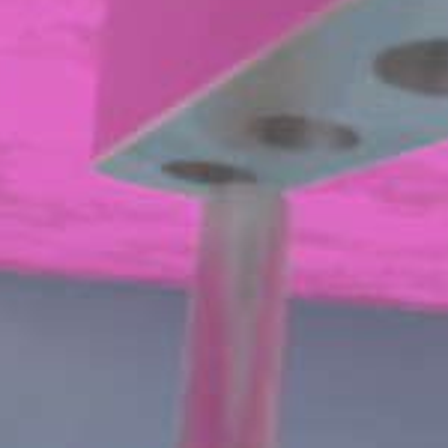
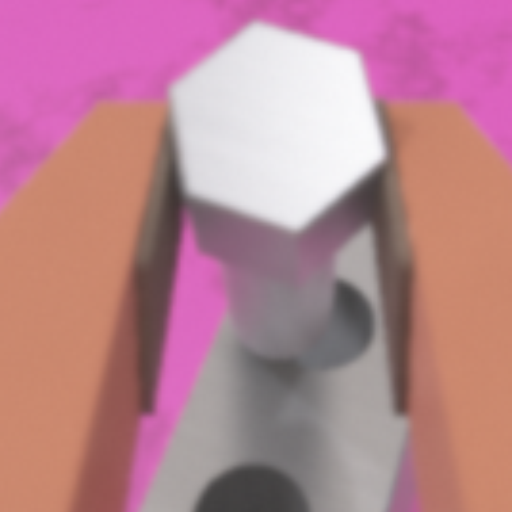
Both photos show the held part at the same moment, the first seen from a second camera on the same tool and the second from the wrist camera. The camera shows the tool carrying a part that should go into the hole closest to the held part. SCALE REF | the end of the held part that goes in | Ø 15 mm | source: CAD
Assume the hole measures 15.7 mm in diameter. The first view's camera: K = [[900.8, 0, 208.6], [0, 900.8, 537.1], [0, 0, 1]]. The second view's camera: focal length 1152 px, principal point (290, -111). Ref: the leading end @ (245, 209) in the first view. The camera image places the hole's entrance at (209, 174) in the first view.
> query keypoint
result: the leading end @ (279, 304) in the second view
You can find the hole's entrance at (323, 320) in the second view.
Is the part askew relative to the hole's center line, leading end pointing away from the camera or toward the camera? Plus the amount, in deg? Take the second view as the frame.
away, 20°
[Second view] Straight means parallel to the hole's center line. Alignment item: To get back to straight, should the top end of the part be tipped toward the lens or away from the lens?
The top end should be tipped 20° away from the lens.
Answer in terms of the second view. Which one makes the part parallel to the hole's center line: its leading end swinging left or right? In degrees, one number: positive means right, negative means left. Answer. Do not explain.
0
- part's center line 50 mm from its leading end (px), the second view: (277, 192)
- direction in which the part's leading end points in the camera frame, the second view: [0.00, 0.55, 0.84]
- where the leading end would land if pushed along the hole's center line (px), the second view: (280, 323)
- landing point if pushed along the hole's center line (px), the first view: (249, 179)
